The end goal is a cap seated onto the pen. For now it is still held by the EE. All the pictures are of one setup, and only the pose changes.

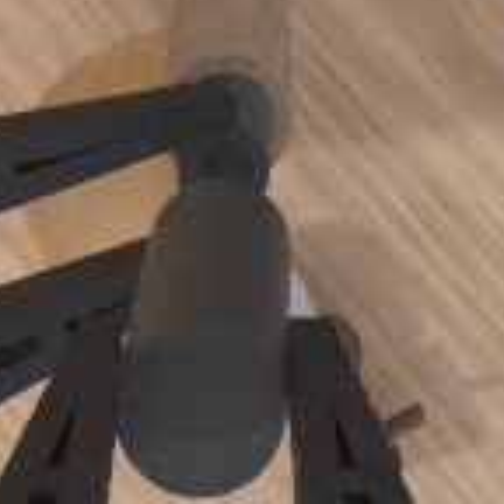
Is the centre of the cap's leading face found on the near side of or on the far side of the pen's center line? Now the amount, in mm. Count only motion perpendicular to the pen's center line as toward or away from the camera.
Near side, 0.1 mm

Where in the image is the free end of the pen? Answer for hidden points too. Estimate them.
(220, 212)

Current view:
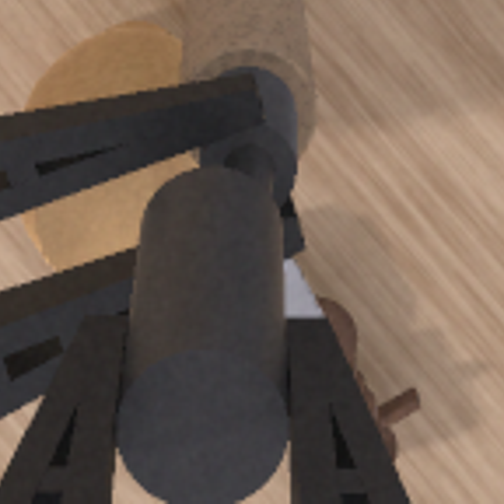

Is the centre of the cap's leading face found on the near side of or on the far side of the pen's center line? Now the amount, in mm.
Far side, 0.1 mm

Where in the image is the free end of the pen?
(249, 213)
